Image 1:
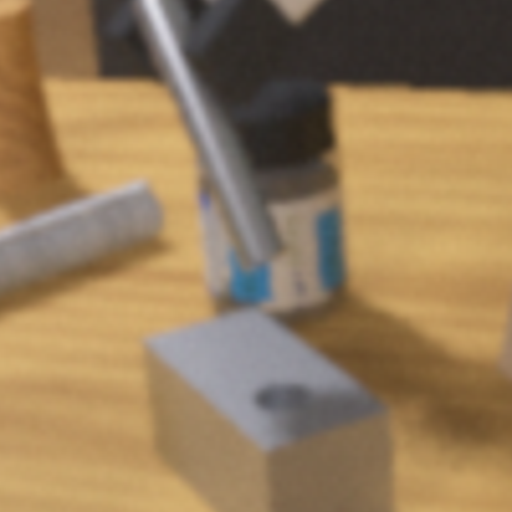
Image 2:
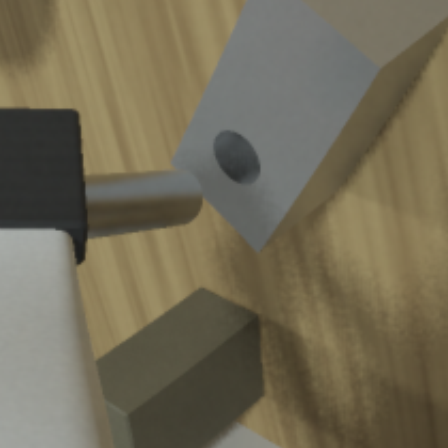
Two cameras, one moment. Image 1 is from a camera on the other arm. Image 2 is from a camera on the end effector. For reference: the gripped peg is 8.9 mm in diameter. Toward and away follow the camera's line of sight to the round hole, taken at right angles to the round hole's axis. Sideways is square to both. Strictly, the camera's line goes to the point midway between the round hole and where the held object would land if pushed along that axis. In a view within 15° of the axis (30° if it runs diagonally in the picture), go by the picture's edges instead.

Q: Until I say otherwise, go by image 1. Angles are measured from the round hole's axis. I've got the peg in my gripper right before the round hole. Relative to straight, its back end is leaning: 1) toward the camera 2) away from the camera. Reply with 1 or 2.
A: 2
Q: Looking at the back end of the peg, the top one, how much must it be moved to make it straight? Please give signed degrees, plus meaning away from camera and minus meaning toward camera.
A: -24°
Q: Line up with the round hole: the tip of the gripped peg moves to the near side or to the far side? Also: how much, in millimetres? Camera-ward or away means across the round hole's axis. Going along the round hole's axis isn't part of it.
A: 10 mm to the near side
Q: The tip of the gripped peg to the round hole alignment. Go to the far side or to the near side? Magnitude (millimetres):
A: 10 mm to the near side
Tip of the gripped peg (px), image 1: (265, 263)
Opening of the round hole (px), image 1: (282, 396)
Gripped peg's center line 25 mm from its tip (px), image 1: (212, 135)
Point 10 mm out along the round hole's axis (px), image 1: (279, 346)
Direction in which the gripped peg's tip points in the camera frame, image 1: [0.38, 0.93, 0.03]
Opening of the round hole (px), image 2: (236, 157)
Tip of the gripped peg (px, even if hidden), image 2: (180, 197)
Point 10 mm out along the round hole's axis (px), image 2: (198, 183)
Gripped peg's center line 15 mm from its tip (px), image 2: (124, 203)
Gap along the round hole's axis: 22 mm
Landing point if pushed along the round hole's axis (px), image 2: (269, 137)
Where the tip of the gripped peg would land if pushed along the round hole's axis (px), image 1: (274, 371)
